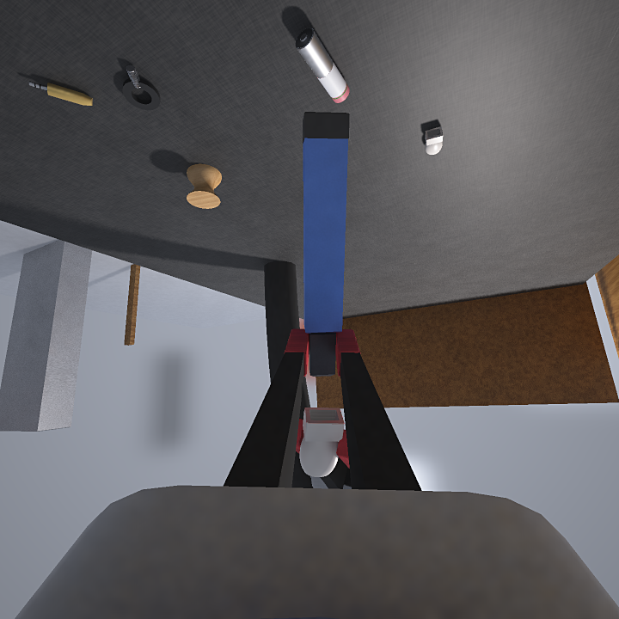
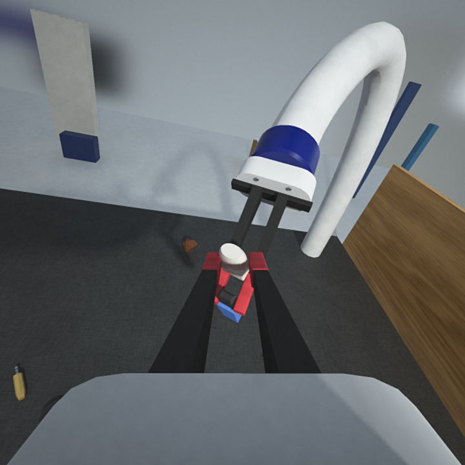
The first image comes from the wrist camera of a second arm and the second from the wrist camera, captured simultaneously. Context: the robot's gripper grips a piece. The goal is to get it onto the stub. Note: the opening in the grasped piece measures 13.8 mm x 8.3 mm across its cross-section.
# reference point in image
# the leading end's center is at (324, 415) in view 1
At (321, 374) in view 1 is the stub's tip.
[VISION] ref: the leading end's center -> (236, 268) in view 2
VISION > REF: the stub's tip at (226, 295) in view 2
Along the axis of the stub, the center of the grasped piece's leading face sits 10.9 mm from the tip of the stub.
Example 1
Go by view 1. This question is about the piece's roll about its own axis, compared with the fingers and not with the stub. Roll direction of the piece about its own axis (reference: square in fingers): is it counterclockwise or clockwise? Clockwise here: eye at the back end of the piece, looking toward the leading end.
Clockwise
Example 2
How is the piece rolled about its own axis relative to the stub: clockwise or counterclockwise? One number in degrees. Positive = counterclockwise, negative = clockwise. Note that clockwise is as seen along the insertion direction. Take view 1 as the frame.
-1
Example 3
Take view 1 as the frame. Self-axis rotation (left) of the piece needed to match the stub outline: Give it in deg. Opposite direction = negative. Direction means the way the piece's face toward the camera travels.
1
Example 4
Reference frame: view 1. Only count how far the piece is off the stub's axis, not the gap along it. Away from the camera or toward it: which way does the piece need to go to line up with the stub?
away
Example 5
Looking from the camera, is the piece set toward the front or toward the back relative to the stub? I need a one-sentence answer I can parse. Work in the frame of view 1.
It is set toward the front.
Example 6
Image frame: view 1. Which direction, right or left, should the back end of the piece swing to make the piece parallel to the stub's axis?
Right
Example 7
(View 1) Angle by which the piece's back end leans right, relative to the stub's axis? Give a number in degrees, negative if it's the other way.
-5
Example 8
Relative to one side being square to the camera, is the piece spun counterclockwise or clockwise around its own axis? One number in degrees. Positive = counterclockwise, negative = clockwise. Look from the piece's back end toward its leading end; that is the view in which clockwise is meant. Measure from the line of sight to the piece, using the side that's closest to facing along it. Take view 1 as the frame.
-12
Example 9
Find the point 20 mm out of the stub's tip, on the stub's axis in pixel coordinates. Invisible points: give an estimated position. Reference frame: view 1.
(321, 406)
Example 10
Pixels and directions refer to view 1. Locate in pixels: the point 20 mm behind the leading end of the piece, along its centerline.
(319, 449)
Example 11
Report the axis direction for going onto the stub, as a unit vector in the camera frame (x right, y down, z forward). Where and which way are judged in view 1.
[0.00, -0.96, -0.29]
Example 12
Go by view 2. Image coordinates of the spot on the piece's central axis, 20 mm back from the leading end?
(233, 258)
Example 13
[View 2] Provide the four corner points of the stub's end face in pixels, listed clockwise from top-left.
(222, 290), (232, 296), (230, 301), (219, 295)
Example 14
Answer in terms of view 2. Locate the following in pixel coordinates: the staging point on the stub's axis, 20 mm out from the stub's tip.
(223, 290)
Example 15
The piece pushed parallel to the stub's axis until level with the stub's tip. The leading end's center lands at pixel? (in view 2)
(237, 272)
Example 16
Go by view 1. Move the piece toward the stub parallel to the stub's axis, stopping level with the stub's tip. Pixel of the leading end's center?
(324, 395)
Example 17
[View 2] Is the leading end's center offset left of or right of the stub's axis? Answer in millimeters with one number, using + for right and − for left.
8.7
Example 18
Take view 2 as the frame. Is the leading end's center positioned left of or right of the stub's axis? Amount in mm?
8.7 mm right
